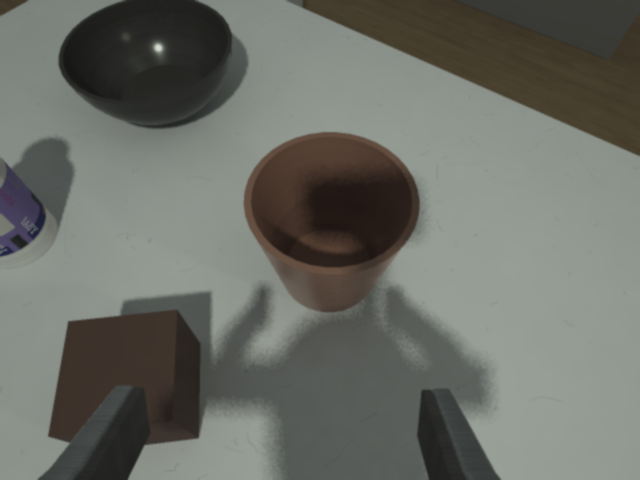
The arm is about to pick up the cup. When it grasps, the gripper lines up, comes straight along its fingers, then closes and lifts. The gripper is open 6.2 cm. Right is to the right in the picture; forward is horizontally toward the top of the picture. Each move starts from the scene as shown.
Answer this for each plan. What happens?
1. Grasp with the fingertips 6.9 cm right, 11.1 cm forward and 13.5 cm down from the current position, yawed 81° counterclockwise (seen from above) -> A finger hits the table on the way in.
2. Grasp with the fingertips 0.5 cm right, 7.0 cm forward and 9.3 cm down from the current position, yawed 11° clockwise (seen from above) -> A finger catches its edge, and pushes it aside.
